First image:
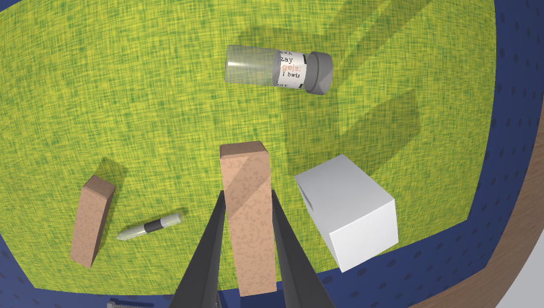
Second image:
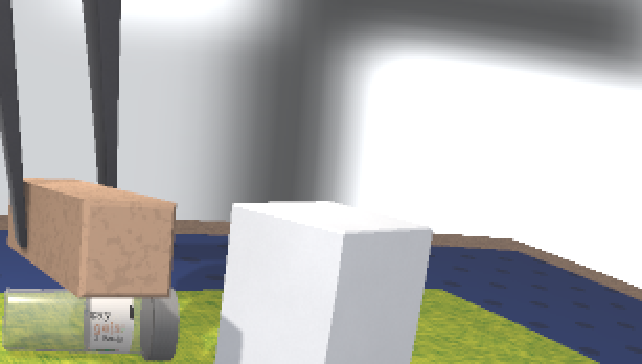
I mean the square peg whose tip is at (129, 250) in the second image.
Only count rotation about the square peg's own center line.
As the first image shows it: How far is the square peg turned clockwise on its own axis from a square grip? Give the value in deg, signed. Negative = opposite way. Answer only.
-6
